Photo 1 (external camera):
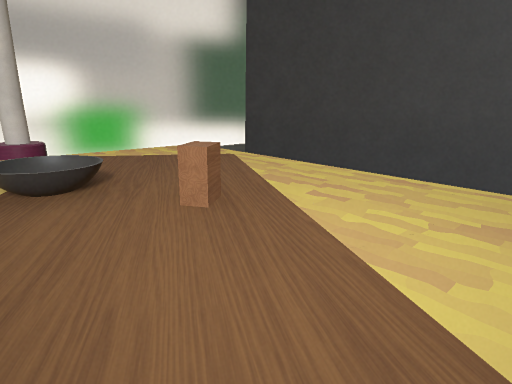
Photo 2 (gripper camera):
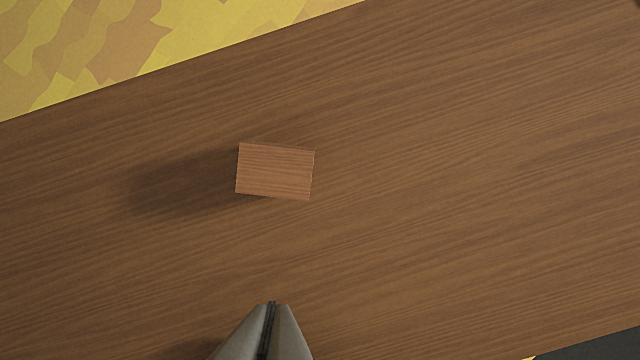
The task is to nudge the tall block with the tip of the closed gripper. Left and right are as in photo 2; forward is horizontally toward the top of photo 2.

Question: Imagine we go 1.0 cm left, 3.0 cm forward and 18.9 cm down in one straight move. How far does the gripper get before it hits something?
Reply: About 13.9 cm
